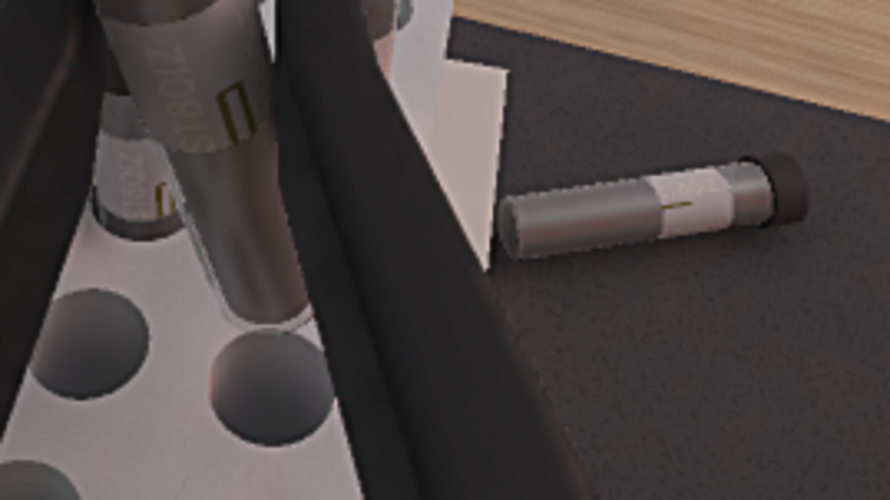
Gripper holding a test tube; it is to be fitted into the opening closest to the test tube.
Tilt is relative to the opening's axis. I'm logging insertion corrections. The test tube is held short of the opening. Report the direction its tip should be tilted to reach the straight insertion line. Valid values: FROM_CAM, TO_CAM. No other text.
TO_CAM
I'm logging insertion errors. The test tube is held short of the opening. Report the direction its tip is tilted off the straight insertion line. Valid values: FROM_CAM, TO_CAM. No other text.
FROM_CAM
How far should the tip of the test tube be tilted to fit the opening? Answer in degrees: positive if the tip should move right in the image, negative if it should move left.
-11.9°
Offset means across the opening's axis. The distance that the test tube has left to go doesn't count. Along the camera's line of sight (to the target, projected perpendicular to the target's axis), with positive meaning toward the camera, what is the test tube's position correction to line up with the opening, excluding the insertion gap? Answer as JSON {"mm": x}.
{"mm": 4}
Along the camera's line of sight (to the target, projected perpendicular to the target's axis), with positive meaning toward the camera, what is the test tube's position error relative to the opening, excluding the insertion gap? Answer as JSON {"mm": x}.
{"mm": -4}
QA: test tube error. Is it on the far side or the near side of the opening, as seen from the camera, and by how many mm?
Far side, 4 mm
